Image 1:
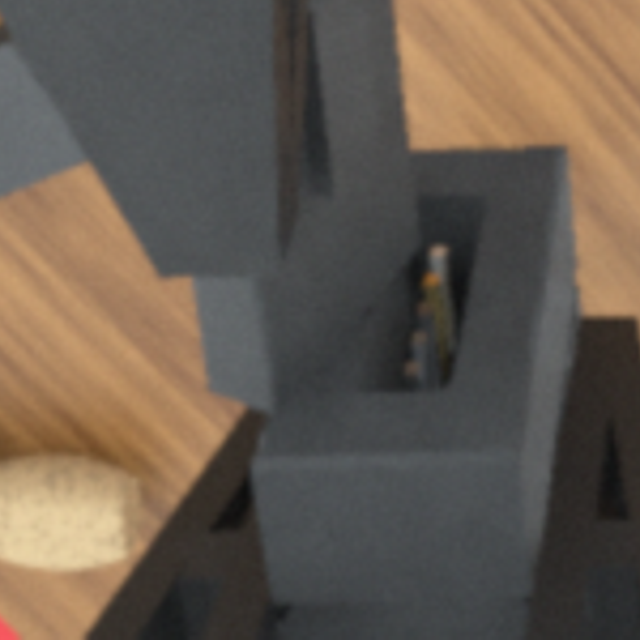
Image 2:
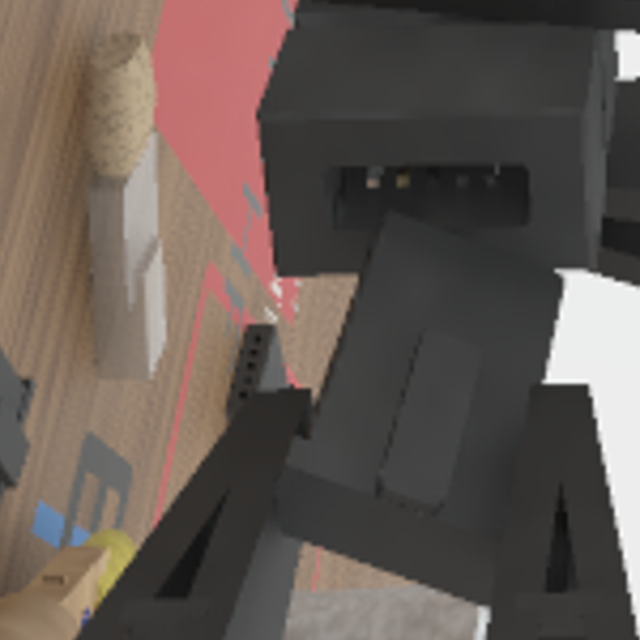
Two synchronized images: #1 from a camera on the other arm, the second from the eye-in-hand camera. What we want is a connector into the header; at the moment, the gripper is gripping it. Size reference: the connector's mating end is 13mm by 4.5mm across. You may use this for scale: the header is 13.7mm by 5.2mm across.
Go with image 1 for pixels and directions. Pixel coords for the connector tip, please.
[319, 316]

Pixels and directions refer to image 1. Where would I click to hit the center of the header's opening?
[423, 287]

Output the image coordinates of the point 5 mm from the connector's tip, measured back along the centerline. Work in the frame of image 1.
[309, 239]

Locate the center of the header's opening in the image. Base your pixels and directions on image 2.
[427, 197]

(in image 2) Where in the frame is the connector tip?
[467, 264]

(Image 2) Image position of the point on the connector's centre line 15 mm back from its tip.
[416, 446]

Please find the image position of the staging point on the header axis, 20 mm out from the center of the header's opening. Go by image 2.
[371, 439]

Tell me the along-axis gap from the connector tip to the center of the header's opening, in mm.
1 mm

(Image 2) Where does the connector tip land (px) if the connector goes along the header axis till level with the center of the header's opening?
[468, 258]

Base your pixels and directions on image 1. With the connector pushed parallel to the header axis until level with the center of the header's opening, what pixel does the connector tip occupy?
[320, 324]

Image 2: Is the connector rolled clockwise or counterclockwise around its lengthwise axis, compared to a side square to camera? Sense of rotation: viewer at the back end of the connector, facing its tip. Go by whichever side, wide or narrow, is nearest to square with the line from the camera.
Clockwise

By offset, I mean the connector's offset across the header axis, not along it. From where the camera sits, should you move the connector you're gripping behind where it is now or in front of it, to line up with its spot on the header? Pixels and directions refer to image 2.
In front

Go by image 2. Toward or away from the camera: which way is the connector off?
Away from the camera

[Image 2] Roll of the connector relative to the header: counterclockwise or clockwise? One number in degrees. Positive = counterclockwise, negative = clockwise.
-24

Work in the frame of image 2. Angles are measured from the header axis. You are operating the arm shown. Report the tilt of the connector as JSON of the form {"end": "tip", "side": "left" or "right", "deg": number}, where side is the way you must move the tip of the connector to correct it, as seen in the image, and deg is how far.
{"end": "tip", "side": "left", "deg": 3}

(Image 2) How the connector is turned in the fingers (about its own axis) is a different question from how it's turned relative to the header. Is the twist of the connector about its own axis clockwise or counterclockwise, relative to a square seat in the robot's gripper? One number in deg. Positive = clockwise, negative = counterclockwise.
24
